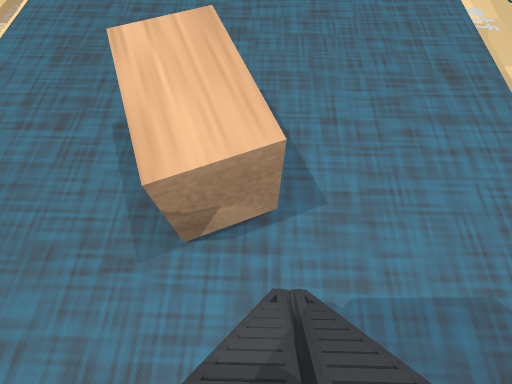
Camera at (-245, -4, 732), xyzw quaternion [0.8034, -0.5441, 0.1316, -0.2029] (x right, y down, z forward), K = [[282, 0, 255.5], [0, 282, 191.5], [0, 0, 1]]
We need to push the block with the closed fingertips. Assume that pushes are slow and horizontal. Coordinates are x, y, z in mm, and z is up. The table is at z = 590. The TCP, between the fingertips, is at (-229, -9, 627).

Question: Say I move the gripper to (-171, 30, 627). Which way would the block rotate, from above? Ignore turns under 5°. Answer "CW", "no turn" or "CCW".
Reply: CCW
